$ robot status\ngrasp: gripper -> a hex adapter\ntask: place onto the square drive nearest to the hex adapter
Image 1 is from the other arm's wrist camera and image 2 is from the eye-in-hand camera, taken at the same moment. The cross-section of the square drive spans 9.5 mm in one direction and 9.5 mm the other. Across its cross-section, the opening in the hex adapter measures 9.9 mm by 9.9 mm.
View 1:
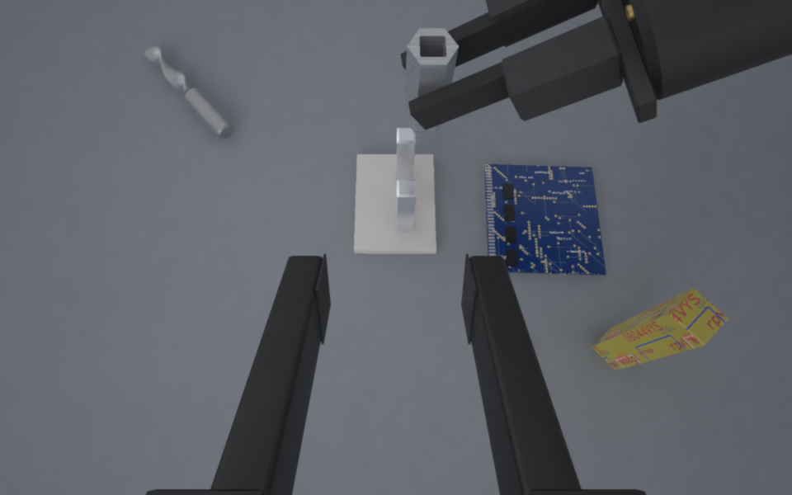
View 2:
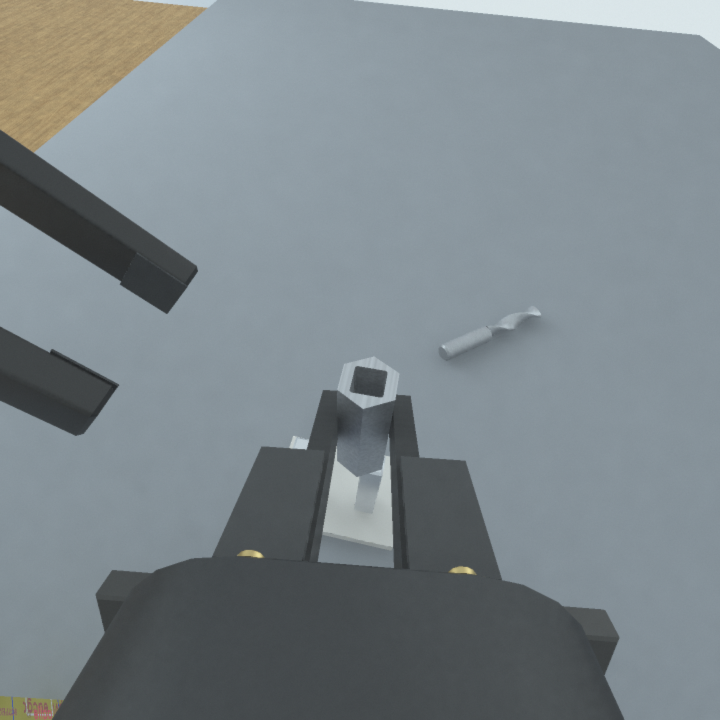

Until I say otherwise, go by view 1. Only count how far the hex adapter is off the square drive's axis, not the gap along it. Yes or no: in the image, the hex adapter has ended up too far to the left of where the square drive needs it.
No
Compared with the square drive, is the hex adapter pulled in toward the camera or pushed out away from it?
Pulled in
